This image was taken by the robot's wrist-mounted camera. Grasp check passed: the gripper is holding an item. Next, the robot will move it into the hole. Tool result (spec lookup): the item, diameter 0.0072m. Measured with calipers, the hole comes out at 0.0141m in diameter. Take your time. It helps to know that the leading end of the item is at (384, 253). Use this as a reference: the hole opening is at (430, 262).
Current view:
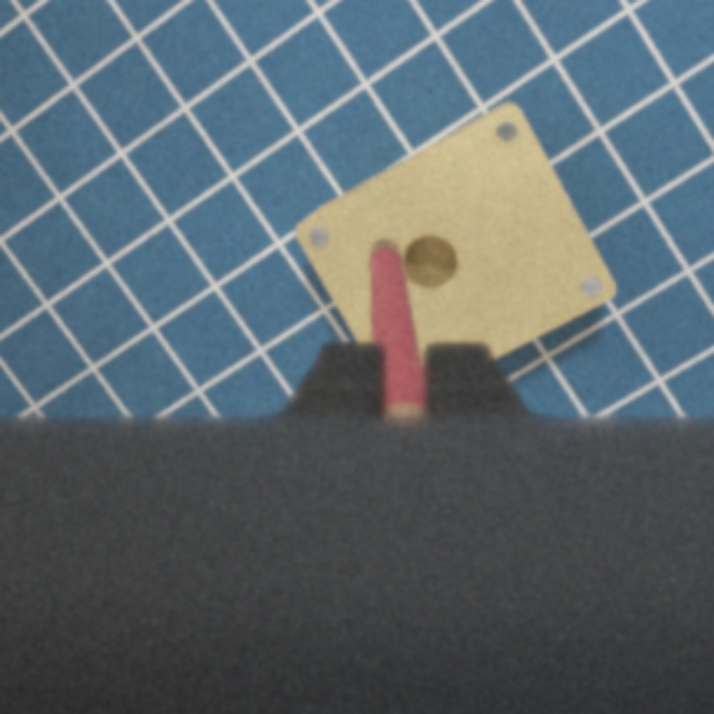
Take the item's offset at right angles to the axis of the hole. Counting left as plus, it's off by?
8.5 mm
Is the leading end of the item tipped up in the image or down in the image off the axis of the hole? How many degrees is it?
Up, 0.7°
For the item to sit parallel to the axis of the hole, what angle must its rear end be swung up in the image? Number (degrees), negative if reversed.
0.7
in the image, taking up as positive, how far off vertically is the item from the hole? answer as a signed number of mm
+8.2 mm
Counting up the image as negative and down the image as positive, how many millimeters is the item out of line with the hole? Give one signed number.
-8.2 mm
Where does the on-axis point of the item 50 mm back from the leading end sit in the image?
(390, 308)
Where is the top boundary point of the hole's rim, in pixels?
(430, 235)
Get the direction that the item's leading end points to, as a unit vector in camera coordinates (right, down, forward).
[-0.04, -0.21, 0.98]
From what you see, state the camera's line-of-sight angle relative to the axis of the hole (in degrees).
11.5°
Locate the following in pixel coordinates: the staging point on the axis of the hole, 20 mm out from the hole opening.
(425, 278)
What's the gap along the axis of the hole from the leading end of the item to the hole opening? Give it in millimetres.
Can't tell exactly when looking along the axis: probably 14 to 40 mm. A look from the side would settle it.
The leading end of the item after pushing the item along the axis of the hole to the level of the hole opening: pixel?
(397, 230)
